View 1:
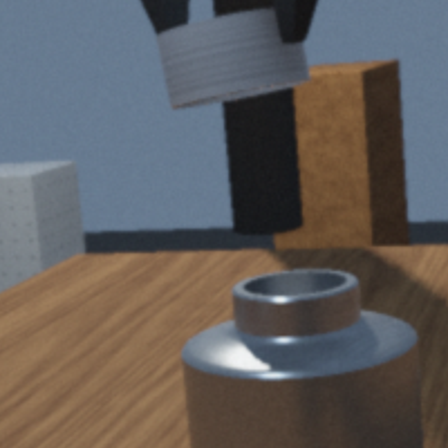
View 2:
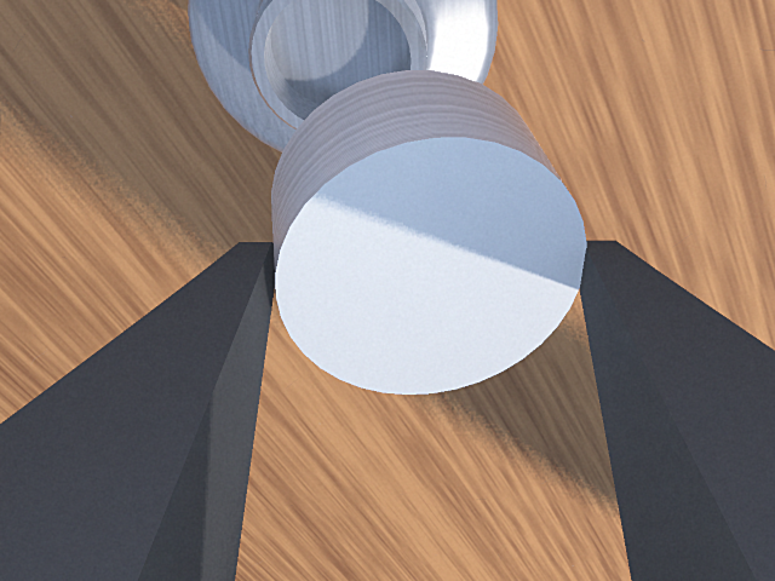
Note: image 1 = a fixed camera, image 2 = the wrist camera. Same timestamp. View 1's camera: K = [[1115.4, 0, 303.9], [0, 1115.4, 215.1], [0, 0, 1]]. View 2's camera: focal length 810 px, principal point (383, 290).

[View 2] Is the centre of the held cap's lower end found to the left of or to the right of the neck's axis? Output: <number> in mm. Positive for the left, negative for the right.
-15.2
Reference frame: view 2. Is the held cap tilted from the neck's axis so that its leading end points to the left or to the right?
Left
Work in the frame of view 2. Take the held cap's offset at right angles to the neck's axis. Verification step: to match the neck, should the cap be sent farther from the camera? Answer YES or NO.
YES
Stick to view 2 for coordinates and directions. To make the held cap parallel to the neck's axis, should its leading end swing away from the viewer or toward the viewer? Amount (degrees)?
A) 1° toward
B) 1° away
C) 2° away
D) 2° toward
D
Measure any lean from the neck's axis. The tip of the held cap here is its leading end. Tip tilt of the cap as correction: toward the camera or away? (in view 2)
As correction, the tip should be tilted 2° toward the camera.
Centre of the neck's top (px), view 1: (294, 283)
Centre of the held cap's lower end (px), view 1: (241, 95)
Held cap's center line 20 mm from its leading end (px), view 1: (227, 30)
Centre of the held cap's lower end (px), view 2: (408, 199)
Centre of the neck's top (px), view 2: (337, 62)
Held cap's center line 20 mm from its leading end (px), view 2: (430, 272)
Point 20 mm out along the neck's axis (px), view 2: (330, 102)
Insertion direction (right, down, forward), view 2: [0.02, -0.62, 0.79]
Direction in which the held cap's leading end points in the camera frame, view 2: [-0.14, -0.60, 0.79]
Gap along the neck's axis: 57.9 mm
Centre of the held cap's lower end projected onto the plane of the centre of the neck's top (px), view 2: (407, 59)
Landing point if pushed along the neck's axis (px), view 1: (255, 279)
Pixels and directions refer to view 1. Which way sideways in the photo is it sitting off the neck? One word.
left
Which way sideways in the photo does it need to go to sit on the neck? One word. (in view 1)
right
